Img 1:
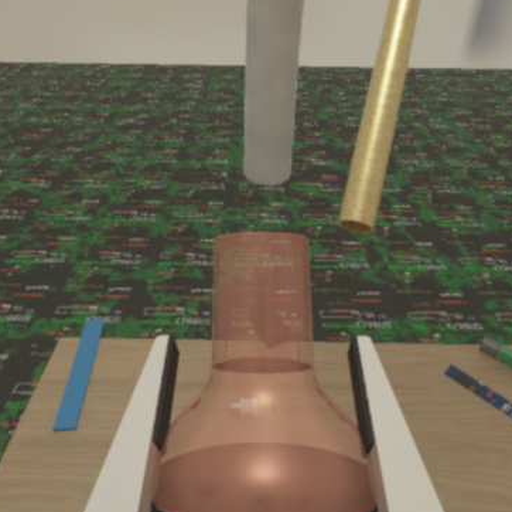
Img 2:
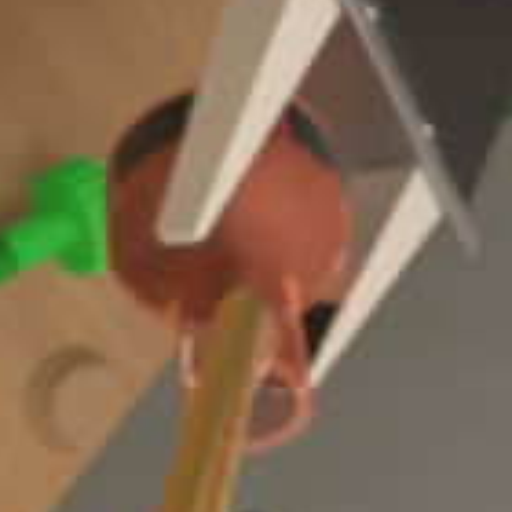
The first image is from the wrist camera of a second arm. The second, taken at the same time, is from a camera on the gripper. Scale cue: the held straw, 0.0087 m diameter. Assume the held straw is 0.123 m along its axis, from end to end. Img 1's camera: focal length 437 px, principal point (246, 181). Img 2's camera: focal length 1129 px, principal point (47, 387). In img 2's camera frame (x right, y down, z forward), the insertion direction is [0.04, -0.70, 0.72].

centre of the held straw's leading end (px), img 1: (355, 226)
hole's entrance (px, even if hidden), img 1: (261, 239)
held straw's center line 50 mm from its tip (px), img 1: (392, 57)
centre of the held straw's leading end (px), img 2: (243, 312)
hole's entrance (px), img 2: (247, 408)
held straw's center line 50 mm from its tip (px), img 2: (198, 485)
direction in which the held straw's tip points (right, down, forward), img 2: [0.26, -0.52, 0.81]
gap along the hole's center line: 1 mm
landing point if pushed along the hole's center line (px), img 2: (242, 306)
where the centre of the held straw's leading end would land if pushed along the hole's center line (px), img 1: (356, 232)

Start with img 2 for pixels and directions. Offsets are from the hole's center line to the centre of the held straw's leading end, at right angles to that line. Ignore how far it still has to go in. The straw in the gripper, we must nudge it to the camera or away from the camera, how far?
Away from the camera, 25 mm.

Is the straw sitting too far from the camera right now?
No

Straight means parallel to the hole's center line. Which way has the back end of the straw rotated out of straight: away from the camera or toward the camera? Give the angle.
Toward the camera, 14°

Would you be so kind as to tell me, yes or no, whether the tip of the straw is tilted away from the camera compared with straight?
Yes

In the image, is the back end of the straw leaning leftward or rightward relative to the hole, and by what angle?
Leftward, 10°

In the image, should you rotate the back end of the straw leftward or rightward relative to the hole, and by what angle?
Rightward, 10°

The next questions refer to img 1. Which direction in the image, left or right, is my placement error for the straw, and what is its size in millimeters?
Right, 24 mm

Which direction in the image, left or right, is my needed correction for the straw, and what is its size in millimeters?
Left, 24 mm

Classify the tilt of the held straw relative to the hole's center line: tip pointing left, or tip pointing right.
left
